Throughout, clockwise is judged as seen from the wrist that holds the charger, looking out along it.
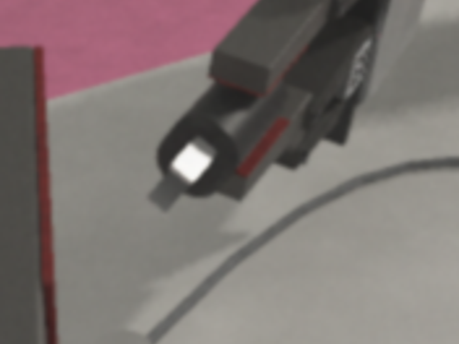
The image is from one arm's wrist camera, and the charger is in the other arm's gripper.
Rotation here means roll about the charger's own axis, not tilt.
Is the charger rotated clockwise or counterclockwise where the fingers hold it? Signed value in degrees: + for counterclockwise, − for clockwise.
24

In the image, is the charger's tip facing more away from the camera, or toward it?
Toward
